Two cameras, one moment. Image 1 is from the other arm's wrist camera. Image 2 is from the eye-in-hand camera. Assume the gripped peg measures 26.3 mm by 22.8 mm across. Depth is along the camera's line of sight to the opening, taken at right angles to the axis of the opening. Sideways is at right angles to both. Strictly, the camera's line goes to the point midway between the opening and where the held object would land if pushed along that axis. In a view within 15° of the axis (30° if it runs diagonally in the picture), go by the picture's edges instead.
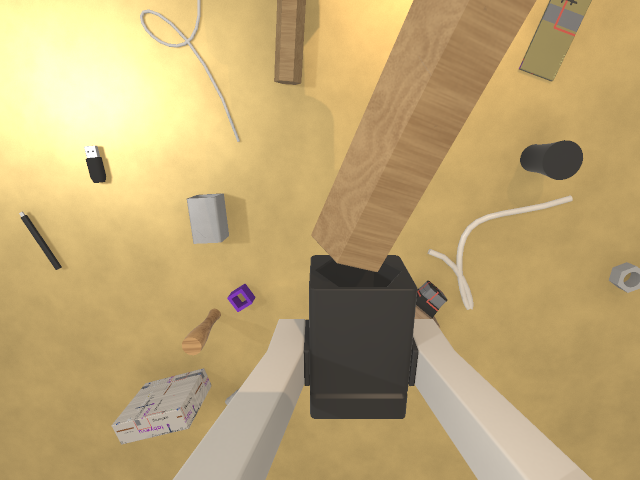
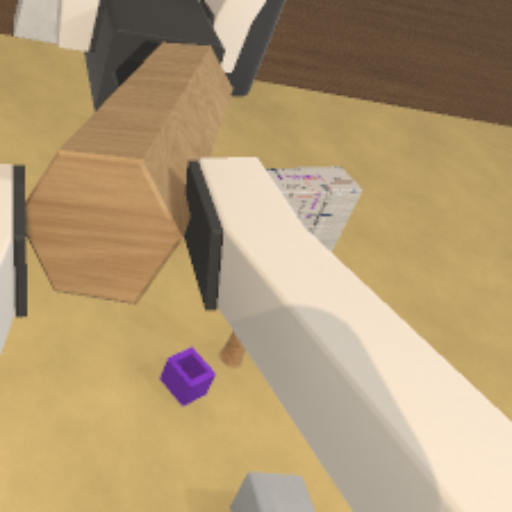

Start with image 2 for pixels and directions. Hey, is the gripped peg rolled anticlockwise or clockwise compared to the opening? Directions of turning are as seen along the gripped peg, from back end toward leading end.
Anticlockwise
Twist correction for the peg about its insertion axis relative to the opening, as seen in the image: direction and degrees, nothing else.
clockwise 10.9°
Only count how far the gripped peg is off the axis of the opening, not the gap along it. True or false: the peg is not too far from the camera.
True
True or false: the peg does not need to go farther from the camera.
False
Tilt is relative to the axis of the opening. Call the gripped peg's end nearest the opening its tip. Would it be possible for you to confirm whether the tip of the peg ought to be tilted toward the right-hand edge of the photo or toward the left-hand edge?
It ought to be tilted toward the left-hand edge.
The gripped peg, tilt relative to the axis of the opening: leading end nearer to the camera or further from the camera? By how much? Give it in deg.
Further, 22.2°
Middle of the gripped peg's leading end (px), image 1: [349, 246]
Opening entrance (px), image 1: [359, 270]
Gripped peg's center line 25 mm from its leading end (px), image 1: [384, 176]
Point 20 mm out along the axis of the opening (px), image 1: [361, 213]
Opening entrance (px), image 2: [159, 82]
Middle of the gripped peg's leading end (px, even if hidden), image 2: [185, 84]
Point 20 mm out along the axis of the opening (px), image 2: [171, 118]
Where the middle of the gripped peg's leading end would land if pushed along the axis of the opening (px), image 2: [177, 65]
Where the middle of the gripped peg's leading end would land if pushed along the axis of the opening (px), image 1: [348, 277]
